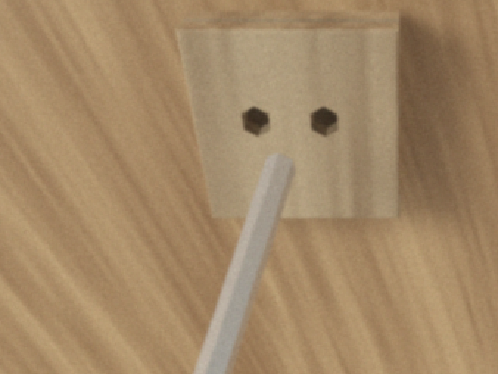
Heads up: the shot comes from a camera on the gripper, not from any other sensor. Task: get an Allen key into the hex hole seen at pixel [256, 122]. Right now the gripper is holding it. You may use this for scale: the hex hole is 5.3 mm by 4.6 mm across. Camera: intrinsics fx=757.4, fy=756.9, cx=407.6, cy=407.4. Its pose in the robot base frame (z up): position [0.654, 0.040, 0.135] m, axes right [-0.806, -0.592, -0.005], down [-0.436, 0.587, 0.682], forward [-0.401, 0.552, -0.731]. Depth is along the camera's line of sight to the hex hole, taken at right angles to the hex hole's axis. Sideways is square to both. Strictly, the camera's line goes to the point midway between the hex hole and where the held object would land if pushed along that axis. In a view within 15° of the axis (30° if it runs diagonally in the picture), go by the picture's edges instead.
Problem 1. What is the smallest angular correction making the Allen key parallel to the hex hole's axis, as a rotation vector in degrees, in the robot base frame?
[25, 5, 0]
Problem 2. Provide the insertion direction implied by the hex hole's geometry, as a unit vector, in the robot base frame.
[0.00, 0.00, -1.00]
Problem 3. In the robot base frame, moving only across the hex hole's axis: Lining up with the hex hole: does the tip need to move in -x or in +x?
+x
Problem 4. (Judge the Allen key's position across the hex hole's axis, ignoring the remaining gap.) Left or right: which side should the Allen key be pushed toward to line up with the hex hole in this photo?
left
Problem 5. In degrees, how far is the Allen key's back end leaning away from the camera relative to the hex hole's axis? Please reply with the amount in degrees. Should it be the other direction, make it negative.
+26.0
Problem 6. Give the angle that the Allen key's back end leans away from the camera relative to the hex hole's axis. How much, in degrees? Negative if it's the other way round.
+26.0
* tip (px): (282, 162)
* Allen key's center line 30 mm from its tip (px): (226, 331)
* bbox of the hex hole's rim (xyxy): [241, 107, 270, 136]
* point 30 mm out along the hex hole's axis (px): (223, 210)
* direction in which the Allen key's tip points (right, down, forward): [0.19, -0.90, 0.39]
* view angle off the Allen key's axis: 52.6°
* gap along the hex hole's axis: 14.7 mm
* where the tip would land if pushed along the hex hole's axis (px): (293, 123)
